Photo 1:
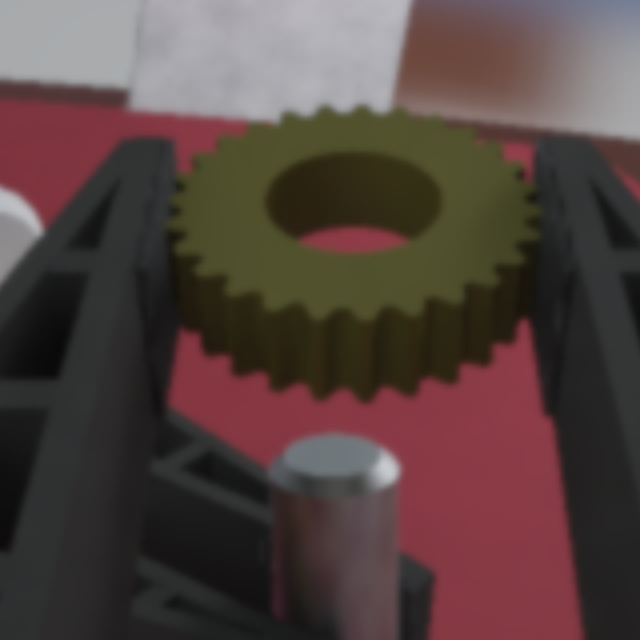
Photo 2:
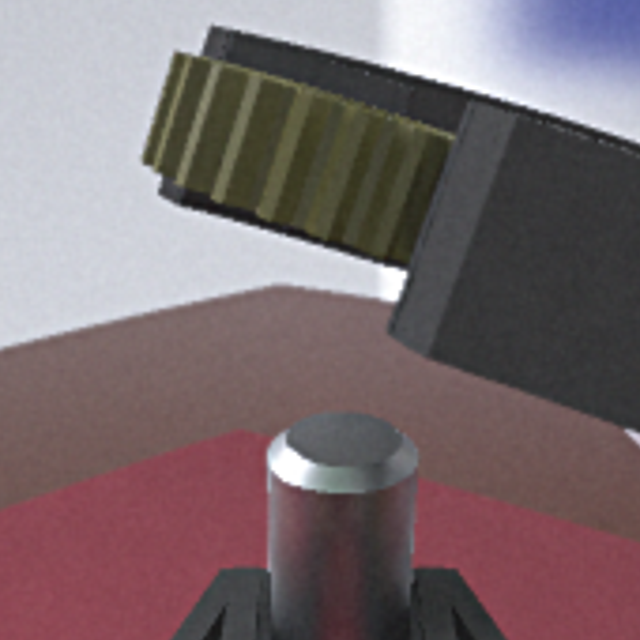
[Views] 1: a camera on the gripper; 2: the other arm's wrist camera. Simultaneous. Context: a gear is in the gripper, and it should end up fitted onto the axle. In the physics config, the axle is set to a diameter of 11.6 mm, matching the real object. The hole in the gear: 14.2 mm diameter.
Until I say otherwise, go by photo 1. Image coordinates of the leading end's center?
(353, 277)

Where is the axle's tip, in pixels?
(333, 454)

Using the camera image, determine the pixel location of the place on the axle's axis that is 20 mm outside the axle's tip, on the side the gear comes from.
(329, 236)

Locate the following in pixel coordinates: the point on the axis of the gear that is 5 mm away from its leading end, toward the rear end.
(353, 229)

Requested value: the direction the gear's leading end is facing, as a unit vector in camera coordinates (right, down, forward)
[0.00, 0.79, 0.62]

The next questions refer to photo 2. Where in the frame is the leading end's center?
(347, 218)

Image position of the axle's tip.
(343, 438)

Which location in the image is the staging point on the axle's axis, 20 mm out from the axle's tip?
(348, 184)

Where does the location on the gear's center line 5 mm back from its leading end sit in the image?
(370, 152)

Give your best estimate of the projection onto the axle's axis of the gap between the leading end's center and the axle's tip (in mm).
16.7

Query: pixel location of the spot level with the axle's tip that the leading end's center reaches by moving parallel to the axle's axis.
(343, 423)

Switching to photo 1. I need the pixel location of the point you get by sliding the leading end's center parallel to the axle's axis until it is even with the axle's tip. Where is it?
(355, 460)

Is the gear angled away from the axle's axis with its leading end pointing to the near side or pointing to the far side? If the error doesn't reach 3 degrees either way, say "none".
Far side

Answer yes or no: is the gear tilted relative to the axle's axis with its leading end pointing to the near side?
No

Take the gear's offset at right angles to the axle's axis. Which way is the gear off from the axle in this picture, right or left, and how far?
Right, 2.0 mm

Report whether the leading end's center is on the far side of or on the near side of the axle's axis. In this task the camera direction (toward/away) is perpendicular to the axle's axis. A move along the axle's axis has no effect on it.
Near side
